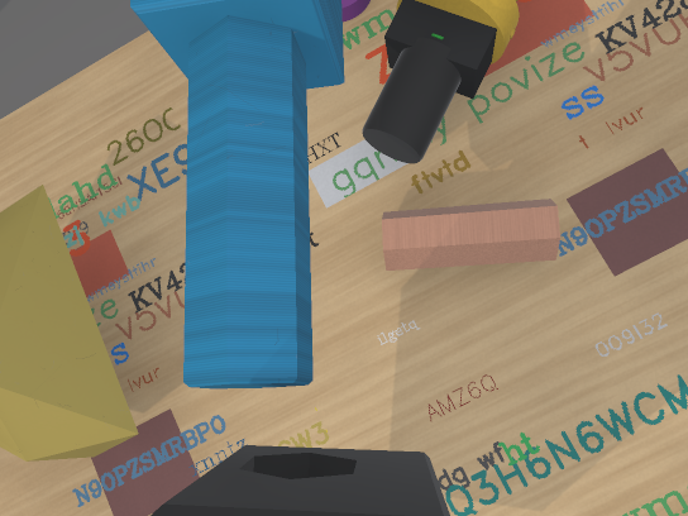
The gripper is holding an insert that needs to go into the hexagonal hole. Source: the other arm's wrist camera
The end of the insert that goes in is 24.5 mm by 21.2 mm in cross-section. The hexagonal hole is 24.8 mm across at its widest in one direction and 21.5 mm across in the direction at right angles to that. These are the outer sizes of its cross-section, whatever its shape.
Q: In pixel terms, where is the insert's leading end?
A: (250, 386)

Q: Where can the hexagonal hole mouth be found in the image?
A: (300, 464)

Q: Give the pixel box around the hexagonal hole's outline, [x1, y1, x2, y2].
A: [241, 452, 356, 478]

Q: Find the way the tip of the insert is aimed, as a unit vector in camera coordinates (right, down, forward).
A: [0.03, 0.98, -0.18]

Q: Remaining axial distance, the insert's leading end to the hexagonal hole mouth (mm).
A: 16 mm

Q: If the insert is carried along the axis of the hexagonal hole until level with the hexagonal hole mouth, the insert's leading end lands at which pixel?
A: (248, 471)

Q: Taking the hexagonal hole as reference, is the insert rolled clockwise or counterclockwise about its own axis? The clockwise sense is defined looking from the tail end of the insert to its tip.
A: Clockwise

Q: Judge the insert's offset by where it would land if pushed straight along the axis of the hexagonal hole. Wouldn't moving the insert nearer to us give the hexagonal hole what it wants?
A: No

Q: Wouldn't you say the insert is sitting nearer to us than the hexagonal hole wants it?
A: Yes

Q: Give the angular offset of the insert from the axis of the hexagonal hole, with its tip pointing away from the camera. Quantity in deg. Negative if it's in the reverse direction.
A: -6.8

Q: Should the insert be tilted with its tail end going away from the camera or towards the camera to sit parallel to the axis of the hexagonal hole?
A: Towards

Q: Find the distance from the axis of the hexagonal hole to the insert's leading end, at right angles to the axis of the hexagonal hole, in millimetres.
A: 11 mm
